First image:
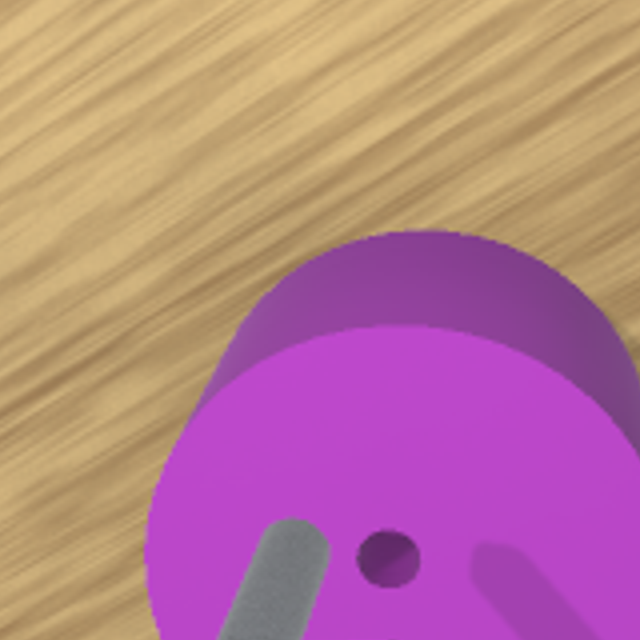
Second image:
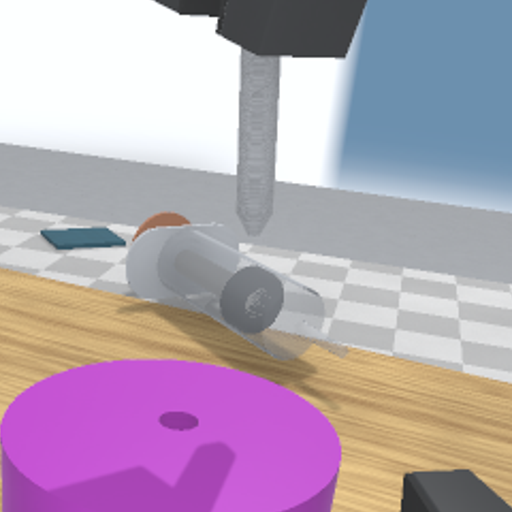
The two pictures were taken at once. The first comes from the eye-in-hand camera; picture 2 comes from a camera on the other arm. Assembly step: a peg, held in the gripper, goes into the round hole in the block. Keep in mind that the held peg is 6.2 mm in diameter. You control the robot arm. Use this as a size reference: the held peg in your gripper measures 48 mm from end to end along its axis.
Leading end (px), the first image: x=302, y=531
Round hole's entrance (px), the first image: x=388, y=559
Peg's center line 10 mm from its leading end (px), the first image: x=280, y=586
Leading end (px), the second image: x=253, y=234
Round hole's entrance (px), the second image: x=178, y=420
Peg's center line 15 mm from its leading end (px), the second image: x=257, y=140
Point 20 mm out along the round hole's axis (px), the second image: x=188, y=308
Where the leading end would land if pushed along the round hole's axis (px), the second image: x=234, y=390
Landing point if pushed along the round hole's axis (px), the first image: x=337, y=416
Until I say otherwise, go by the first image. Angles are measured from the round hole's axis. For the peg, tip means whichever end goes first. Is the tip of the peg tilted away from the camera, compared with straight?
No
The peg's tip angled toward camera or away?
toward
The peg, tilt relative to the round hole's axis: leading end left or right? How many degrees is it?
2 degrees right
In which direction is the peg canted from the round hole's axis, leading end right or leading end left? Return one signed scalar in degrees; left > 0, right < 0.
-2
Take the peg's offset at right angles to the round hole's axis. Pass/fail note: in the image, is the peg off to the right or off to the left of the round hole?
Off to the left
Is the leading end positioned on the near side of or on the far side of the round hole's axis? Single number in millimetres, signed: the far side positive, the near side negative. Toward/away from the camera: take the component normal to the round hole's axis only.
-14.5
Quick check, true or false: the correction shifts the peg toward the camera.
False
